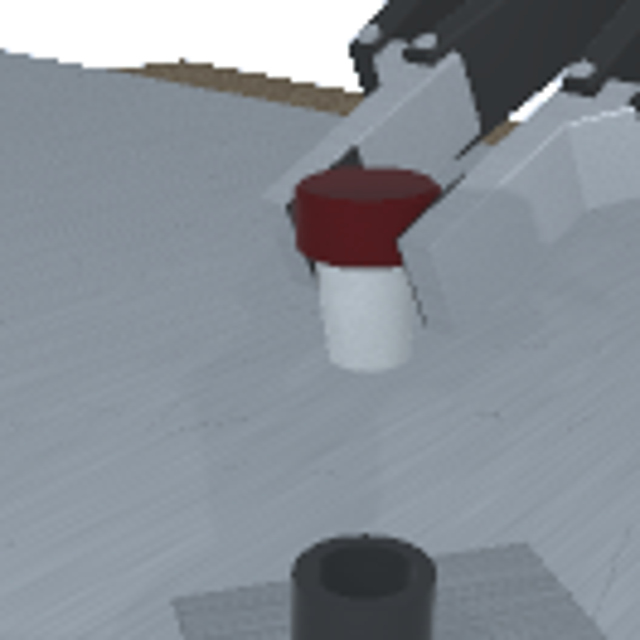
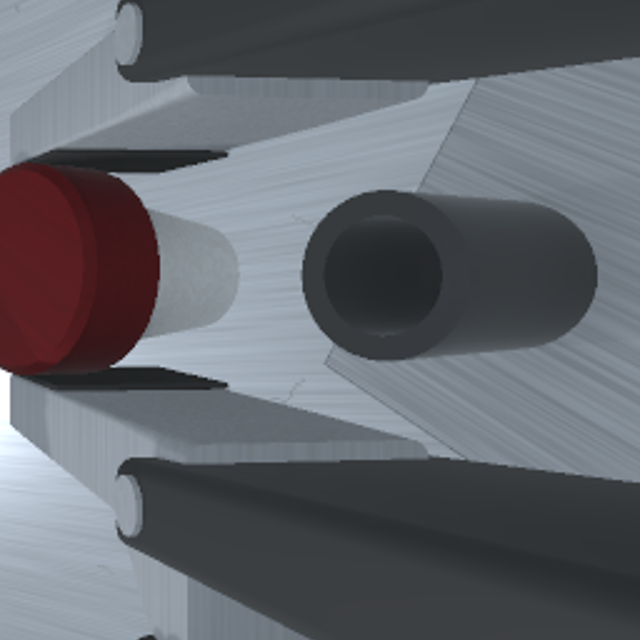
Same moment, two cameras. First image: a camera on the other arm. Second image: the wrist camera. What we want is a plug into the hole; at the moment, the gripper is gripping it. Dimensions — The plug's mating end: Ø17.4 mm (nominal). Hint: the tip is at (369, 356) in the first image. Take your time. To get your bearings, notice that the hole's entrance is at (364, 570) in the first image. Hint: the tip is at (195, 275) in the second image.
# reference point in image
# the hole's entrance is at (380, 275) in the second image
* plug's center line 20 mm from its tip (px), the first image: (368, 244)
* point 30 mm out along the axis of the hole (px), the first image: (371, 418)
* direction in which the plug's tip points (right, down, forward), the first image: [-0.02, 0.96, 0.28]
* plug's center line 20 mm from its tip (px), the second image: (82, 271)
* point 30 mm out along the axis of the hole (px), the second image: (259, 276)
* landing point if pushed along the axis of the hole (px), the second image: (372, 274)
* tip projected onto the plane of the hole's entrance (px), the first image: (360, 573)

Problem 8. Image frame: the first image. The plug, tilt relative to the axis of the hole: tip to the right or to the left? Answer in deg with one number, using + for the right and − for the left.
+3

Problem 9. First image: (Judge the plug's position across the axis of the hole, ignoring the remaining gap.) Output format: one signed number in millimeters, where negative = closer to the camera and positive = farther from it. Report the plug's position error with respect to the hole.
-1

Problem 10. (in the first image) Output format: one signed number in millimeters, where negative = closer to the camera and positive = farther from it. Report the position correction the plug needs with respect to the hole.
1

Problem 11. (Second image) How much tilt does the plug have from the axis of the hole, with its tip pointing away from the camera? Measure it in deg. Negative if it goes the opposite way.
-2
